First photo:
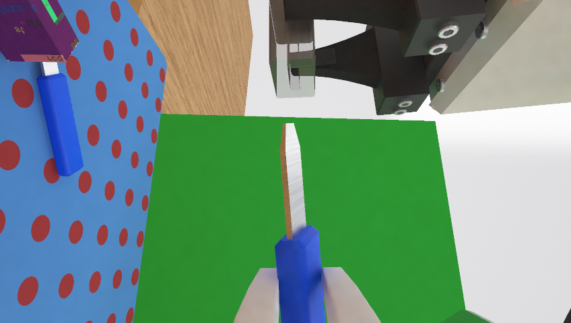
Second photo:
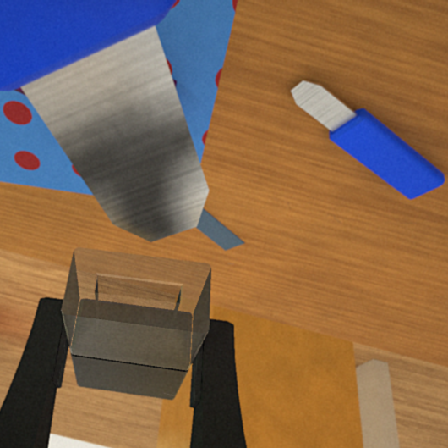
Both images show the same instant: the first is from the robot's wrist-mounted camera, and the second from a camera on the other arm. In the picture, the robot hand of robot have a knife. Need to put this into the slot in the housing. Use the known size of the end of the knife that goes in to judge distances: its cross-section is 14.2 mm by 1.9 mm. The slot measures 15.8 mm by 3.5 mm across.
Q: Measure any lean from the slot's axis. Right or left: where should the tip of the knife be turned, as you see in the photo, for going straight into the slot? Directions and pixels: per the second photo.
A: left
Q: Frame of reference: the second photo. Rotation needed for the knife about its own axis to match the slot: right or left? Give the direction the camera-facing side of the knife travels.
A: Left
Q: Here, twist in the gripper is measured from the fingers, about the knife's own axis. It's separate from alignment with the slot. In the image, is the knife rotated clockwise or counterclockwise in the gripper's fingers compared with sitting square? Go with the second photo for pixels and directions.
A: counterclockwise
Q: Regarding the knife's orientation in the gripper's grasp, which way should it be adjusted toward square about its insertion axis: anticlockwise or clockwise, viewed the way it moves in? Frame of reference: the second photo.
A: Clockwise
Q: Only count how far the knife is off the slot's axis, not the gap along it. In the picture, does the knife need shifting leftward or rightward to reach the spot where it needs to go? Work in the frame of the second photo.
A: It needs shifting leftward.
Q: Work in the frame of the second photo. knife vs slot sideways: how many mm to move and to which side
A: 4.2 mm, left
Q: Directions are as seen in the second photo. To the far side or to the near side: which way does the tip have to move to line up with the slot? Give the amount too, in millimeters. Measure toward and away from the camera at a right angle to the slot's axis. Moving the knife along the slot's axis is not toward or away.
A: Near side, 2.1 mm
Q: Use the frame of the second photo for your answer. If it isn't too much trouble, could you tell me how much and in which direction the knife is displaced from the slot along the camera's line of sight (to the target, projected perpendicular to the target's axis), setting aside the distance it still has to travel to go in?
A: 2.1 mm away from the camera
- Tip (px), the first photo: (288,123)
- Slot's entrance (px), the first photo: (294,80)
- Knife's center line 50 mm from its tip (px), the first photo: (300,275)
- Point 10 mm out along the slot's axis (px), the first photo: (294,107)
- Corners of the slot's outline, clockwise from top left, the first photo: (287,68), (298,68), (299,90), (290,91)
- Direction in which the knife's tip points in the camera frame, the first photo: [-0.08, -0.99, -0.11]
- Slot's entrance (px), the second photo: (138,288)
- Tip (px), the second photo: (172,232)
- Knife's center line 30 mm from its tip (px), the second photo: (99,83)
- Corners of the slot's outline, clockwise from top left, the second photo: (97,274), (181,285), (180,302), (94,290)
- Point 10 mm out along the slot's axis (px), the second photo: (141,261)
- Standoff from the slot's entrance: 17.0 mm
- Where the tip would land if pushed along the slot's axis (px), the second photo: (162,282)
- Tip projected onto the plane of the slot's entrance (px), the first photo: (287,74)
